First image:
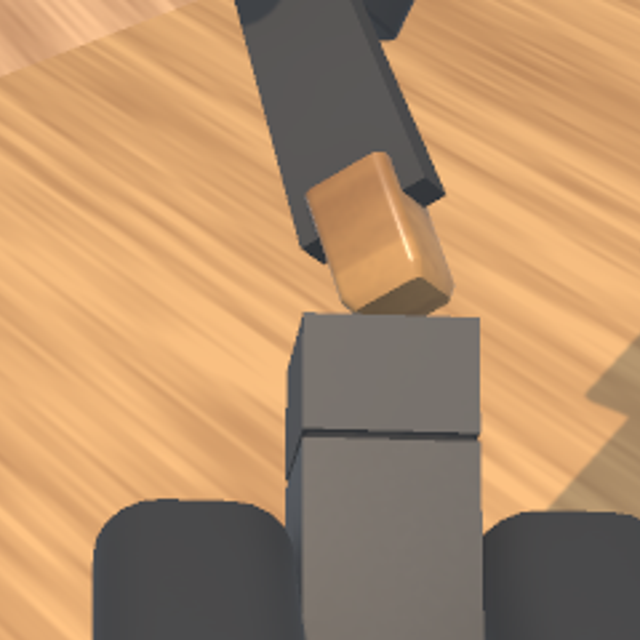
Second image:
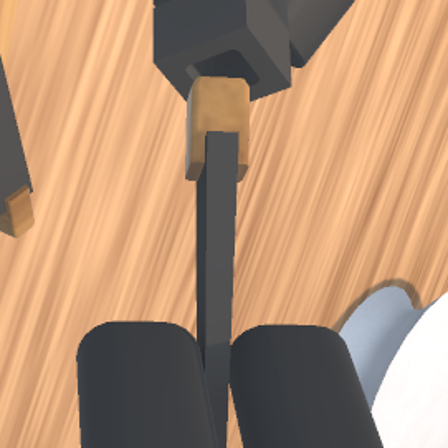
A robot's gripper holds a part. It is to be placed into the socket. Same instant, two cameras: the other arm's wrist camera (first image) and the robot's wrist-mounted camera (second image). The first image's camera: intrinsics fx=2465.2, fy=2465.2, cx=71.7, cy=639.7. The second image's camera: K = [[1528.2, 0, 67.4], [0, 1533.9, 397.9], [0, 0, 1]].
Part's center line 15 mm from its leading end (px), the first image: [343, 135]

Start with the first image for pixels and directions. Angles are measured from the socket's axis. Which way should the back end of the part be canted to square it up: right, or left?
It should be canted right.

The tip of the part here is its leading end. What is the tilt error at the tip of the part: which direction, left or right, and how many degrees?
Right, 16°
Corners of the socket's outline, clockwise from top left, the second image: [183, 67], [236, 47], [262, 81], [210, 100]
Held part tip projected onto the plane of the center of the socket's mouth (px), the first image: [402, 346]
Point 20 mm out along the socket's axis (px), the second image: [227, 216]

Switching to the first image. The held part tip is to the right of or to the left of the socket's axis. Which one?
Right

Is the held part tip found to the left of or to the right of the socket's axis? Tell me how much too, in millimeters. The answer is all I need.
1.6 mm right

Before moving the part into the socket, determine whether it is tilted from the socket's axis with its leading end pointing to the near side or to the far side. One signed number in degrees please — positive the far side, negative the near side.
-8
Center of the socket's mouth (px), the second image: [223, 74]
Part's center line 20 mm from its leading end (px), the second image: [215, 255]
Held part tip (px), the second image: [218, 86]
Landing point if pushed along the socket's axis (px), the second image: [217, 66]
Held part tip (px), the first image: [402, 306]
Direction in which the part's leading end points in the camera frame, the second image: [0.03, -0.98, 0.17]
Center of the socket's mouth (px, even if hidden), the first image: [379, 345]
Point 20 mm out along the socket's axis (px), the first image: [378, 86]

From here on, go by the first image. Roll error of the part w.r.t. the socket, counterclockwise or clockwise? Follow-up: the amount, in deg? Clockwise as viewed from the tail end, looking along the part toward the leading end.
35 degrees clockwise
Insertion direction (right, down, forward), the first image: [-0.03, 0.97, -0.24]
